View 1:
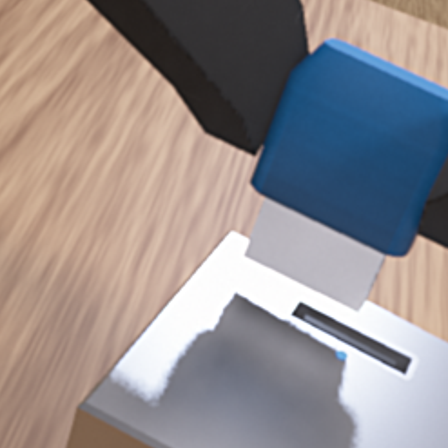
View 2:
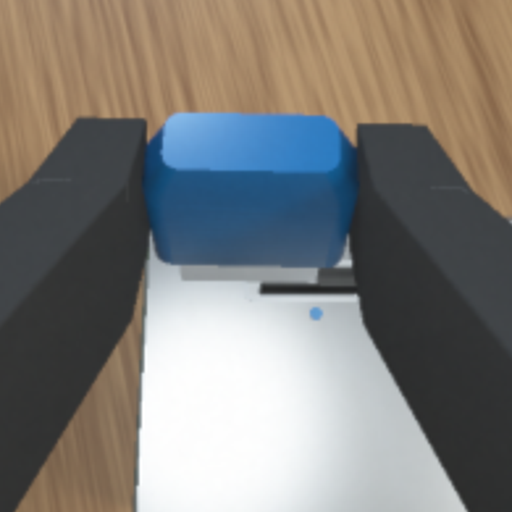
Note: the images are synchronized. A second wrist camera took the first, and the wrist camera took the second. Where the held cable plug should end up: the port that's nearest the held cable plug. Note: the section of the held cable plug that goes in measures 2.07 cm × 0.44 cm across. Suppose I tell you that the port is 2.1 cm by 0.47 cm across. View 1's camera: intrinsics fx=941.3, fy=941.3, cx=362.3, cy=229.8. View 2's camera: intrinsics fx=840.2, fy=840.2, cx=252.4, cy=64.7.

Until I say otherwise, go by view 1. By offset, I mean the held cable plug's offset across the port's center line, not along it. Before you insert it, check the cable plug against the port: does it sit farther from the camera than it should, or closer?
Farther

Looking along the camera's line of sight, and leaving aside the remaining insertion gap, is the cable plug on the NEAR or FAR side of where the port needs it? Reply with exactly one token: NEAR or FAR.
FAR

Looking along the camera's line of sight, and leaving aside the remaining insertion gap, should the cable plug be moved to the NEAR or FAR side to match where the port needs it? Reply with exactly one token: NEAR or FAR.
NEAR

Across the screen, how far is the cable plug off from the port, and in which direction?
10.8 mm to the left

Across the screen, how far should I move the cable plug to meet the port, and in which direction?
10.8 mm to the right

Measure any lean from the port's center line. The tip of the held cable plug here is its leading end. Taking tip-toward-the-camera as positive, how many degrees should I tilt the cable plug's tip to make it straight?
-14 degrees
